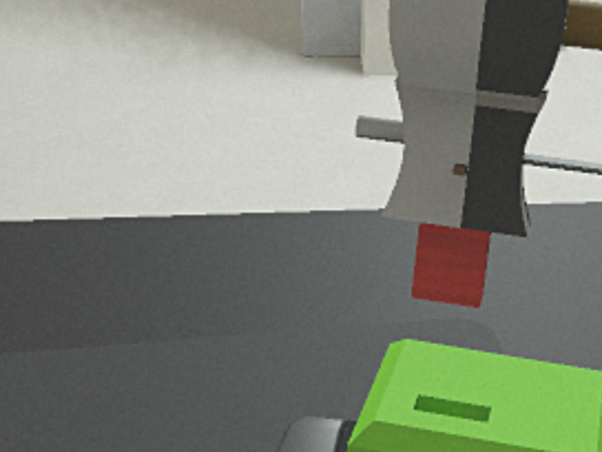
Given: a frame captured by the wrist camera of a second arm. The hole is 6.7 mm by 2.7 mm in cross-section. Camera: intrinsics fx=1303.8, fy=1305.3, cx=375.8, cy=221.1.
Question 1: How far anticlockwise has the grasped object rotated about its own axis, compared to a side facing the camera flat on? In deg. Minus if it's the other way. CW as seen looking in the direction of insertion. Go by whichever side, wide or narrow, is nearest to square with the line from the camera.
-4
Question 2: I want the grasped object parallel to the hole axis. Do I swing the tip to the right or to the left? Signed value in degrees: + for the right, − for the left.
1
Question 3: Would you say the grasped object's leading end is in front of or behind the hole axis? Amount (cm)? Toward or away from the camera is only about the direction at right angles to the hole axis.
behind, 0.29 cm
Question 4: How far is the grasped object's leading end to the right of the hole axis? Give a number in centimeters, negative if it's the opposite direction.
-0.16
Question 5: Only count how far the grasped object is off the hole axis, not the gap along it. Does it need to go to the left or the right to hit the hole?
right
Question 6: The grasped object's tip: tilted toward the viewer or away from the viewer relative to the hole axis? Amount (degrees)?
toward, 6 deg
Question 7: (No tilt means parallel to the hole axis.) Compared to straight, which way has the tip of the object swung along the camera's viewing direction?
Toward the camera
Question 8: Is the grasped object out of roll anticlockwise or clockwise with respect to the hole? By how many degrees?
anticlockwise, 1 deg
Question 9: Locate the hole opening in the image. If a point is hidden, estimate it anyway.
[452, 408]
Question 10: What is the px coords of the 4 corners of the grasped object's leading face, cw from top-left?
[414, 290], [482, 300], [480, 308], [410, 298]
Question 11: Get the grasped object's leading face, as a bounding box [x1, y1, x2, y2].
[410, 290, 482, 308]
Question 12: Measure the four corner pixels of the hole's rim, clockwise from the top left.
[418, 394], [491, 407], [487, 422], [413, 409]
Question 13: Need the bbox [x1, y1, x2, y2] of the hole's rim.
[413, 394, 491, 422]
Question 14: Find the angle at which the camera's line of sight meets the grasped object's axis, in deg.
70 deg
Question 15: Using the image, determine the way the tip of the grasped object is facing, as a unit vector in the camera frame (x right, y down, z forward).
[-0.10, 0.95, 0.29]
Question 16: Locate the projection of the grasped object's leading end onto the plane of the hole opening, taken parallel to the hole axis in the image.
[436, 389]
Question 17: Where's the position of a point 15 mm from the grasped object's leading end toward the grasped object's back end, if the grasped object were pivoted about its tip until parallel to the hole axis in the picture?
[464, 138]
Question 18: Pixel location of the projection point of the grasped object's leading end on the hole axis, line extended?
[463, 316]
